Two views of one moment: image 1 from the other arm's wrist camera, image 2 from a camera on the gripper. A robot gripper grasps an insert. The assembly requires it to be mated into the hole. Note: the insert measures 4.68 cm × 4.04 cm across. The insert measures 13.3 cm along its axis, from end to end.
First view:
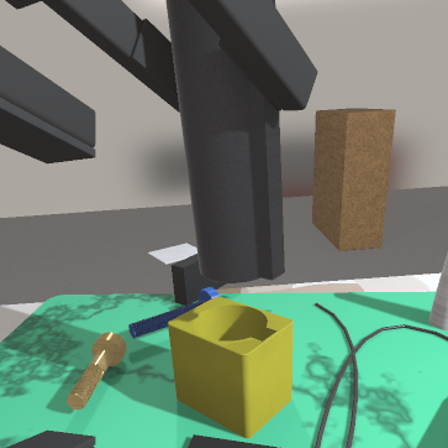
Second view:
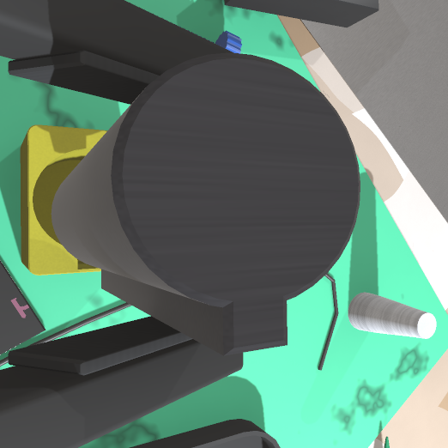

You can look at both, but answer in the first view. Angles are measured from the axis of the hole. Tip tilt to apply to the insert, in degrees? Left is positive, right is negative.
+2°

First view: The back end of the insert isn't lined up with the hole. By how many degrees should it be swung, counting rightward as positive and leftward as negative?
+2°

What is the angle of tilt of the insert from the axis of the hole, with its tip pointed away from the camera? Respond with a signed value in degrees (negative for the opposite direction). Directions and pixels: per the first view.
0

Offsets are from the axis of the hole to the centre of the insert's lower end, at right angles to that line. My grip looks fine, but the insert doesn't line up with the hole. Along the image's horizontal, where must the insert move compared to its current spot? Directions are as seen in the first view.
To the left of it.

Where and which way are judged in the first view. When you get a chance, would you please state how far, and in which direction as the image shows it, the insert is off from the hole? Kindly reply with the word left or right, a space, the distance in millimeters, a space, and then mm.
right 5.8 mm

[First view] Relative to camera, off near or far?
Near

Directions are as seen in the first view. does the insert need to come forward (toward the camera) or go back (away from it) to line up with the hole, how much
back, 2.6 mm
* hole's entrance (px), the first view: (229, 321)
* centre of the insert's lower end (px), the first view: (237, 268)
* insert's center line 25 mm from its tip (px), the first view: (233, 223)
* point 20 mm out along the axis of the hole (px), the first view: (227, 289)
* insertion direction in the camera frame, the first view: [0.06, 0.91, 0.42]
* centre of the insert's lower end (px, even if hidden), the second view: (116, 213)
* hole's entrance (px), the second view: (95, 200)
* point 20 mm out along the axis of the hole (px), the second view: (104, 198)
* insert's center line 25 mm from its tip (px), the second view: (129, 210)
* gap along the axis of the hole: 33.1 mm
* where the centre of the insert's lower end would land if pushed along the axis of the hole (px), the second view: (100, 215)
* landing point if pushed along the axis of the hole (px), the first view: (239, 323)
